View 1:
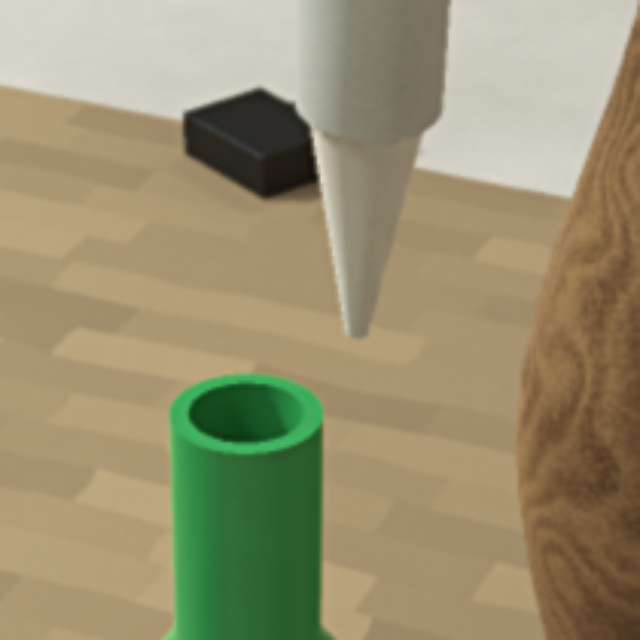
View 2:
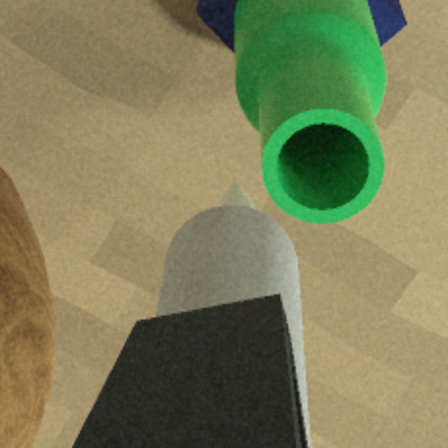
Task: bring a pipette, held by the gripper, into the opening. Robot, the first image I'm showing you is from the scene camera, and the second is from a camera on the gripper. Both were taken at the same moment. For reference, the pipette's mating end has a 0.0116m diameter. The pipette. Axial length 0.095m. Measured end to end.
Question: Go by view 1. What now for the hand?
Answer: Tilt the pipette's rear end 5° to the far side, pivoting on its tip. Shift the pipette 11 mm left and 1 mm to the near side. Then push it straight in.
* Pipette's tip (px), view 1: [357, 332]
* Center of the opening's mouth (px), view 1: [246, 412]
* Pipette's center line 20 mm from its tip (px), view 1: [365, 166]
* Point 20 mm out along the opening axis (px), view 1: [245, 241]
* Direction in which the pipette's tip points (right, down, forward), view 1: [-0.09, 0.80, 0.59]
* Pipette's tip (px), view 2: [234, 193]
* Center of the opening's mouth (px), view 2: [323, 166]
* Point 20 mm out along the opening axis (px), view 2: [332, 231]
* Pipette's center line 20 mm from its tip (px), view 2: [232, 247]
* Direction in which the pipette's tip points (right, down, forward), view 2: [-0.01, -0.16, 0.99]
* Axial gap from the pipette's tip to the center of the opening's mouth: 9 mm
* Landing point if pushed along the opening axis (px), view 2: [234, 166]
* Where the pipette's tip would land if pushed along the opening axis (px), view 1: [355, 405]
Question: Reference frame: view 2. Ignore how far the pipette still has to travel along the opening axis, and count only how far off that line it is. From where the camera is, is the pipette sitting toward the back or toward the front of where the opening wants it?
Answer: front
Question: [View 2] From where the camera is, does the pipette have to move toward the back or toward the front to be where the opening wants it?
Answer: back
